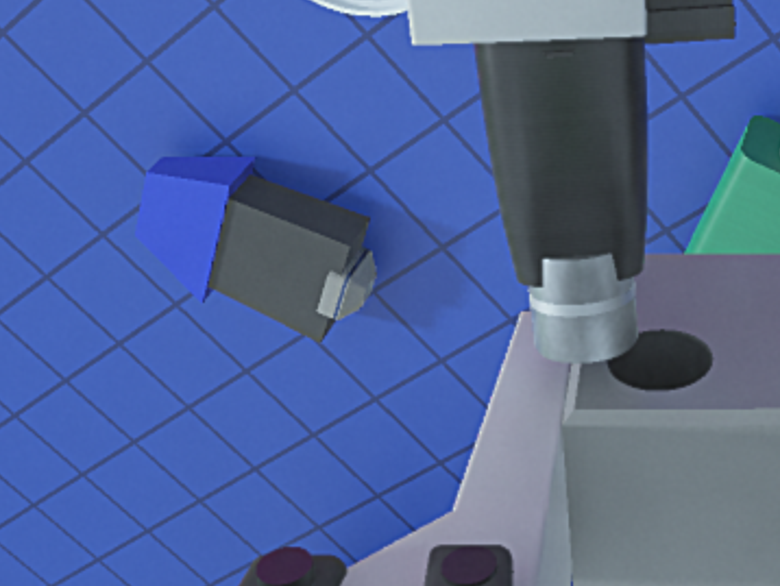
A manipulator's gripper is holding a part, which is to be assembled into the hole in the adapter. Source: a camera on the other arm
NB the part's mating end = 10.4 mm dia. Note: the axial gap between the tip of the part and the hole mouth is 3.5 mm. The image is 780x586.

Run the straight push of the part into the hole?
No. Tilt the part's tail end 11.6° toward the camera, pivoting on its tip. Move the part 7.3 mm right and 1.4 mm away from the camera. Then guide it straight in.
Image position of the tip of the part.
[586, 342]
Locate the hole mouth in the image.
[660, 359]
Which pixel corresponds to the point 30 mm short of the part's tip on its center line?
[560, 48]
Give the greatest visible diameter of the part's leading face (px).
98 px
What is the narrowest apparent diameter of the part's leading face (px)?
38 px
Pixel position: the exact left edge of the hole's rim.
[607, 362]
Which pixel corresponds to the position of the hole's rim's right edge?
[712, 356]
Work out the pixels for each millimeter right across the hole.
9.8
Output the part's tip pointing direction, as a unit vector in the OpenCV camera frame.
[0.05, 0.95, 0.30]
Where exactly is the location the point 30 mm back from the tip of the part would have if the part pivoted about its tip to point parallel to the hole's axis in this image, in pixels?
[570, 67]
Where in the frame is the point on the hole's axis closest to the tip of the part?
[659, 331]
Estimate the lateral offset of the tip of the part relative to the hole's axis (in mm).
7.5 mm
